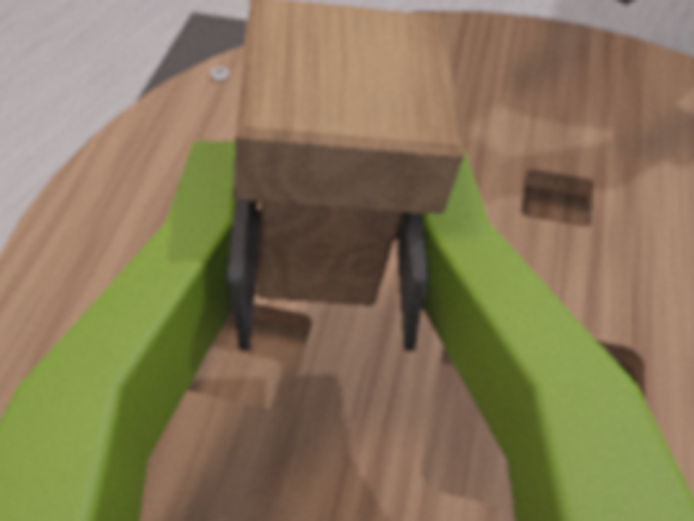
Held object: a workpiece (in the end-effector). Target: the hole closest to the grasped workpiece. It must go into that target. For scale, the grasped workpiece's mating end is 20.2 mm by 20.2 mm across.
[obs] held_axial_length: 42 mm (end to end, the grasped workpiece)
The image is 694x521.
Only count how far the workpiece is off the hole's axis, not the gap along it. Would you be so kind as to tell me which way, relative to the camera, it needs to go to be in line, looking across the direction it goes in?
Toward the camera
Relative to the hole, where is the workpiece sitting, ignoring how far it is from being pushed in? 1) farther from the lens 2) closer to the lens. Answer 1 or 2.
1
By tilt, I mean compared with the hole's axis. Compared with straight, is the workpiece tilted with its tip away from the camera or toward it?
It's tilted with its tip away from the camera.
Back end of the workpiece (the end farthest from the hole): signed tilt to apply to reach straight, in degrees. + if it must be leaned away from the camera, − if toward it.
2.7°
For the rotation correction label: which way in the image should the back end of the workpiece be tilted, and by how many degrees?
Left, 6.5°
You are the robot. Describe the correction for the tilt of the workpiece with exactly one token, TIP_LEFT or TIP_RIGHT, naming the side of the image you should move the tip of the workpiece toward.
TIP_RIGHT
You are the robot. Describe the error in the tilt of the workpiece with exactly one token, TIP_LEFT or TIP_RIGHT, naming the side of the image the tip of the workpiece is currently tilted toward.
TIP_LEFT
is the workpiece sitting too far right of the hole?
yes
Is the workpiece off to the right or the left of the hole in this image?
The right
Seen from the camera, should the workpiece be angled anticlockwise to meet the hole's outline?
No
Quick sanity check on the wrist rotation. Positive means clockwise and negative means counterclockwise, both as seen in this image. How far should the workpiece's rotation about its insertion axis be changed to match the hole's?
14.2°
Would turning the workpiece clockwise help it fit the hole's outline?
Yes.
